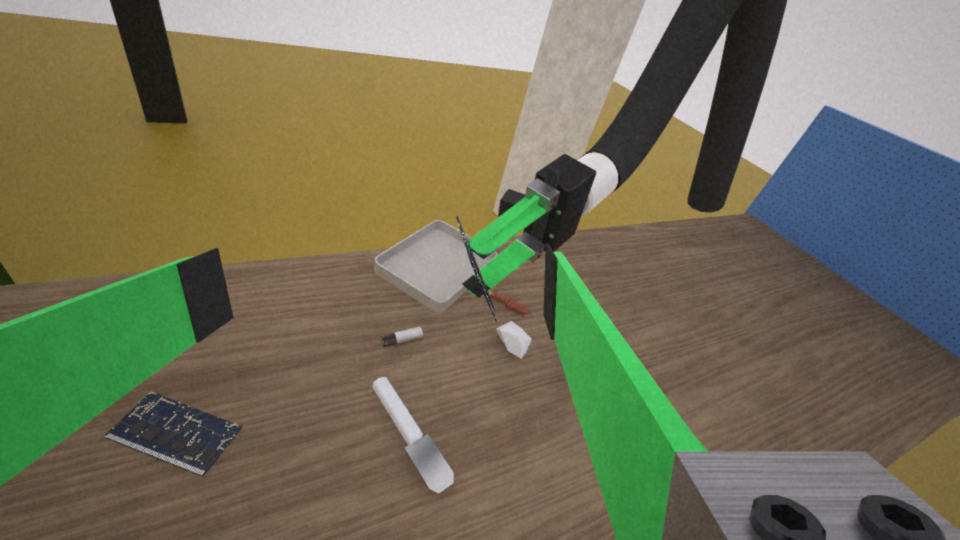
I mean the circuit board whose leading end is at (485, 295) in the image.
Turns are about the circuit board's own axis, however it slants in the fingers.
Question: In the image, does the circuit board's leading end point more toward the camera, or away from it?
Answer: toward
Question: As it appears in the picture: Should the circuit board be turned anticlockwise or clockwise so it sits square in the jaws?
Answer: clockwise
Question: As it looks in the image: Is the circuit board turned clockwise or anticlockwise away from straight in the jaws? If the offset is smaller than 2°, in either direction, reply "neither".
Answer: anticlockwise
